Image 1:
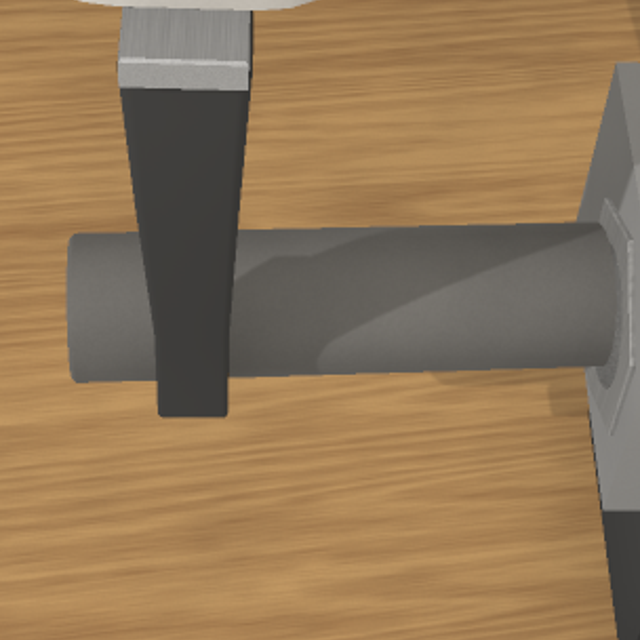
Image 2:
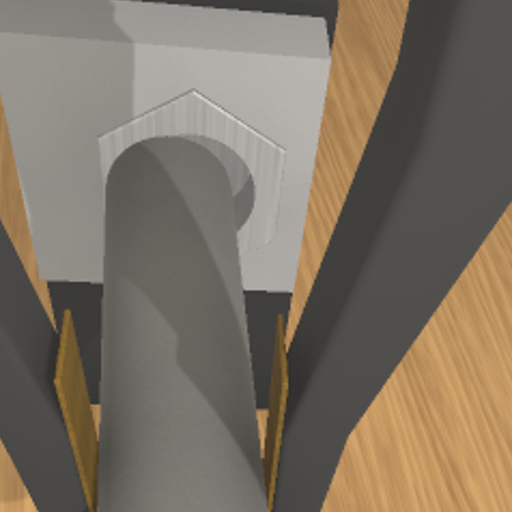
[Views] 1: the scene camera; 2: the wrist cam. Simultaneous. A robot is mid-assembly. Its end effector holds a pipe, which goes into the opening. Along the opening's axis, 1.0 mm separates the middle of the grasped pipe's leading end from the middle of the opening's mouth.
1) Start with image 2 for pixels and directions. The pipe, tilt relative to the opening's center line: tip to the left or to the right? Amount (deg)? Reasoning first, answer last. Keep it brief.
Tip at [169, 195]
50 mm back along its center line: [176, 343]
If it were straight, that would be at [162, 343]
The difference has a component of 13.3 px to the right
At about 4.7 px/mm, that's 13.3 / 4.7 = 2.8 mm
Its back end leans asin(2.8 / 50) = 3° that way, so its tip points to the left
Answer: Left, 3 deg

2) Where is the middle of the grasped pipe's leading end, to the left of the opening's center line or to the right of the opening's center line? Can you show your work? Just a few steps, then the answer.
Tip at [169, 195], opening at [192, 194]
Gap along the axis ≈ 1.0 mm
Pushed straight in, it lands at [169, 193]
Its miss has a component of 22.9 px to the left
Scale that way ≈ 4.03 px/mm
Offset = 22.9 / 4.03 = 5.7 mm
Answer: Left
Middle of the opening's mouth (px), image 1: [606, 315]
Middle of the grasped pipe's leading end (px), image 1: [598, 294]
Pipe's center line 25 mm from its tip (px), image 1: [484, 297]
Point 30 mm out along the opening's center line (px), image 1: [467, 312]
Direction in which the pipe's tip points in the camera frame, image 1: [0.99, -0.02, 0.12]
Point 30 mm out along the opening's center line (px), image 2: [190, 276]
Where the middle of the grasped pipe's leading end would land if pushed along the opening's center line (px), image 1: [603, 294]

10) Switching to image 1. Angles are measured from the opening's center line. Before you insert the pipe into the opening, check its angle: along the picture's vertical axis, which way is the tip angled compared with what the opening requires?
Up

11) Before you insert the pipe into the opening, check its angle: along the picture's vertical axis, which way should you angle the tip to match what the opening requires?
Down

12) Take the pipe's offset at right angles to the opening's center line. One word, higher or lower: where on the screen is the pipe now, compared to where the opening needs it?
higher
